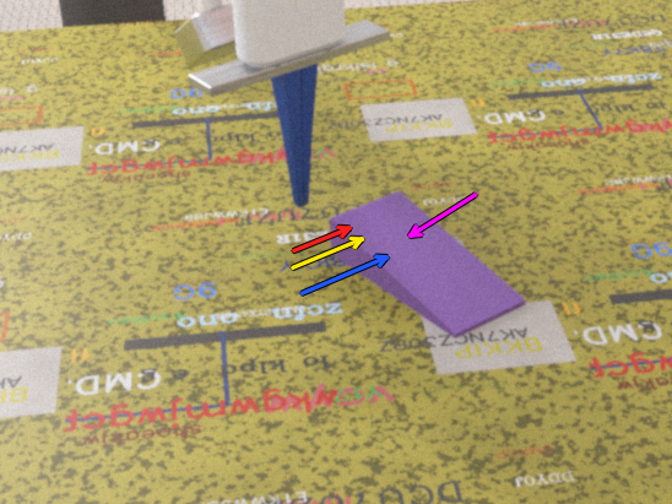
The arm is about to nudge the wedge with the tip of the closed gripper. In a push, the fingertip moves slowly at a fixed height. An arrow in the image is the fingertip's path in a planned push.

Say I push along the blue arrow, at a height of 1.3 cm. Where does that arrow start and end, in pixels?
From (301, 293) to (386, 257)

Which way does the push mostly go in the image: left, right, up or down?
right

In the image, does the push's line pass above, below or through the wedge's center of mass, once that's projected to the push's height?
Through it

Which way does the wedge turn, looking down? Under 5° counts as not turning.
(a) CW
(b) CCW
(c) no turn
c
